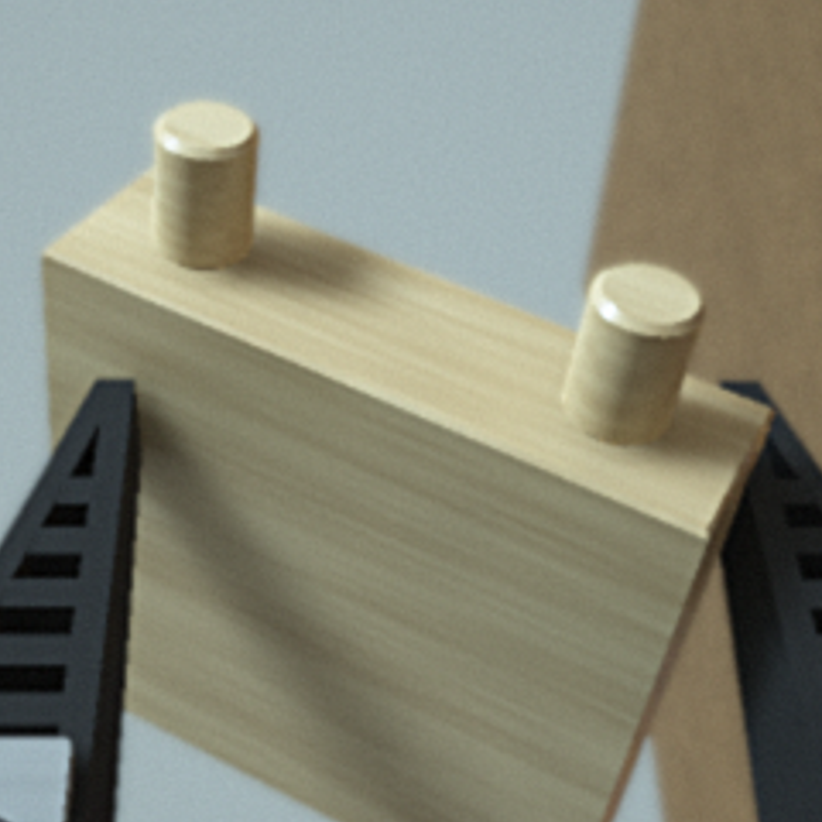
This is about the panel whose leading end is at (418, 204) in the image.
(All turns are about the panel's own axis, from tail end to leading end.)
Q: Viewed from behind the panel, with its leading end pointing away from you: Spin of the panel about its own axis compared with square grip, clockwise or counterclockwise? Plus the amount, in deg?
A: Counterclockwise, 29°
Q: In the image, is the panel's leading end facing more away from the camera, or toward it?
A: Toward
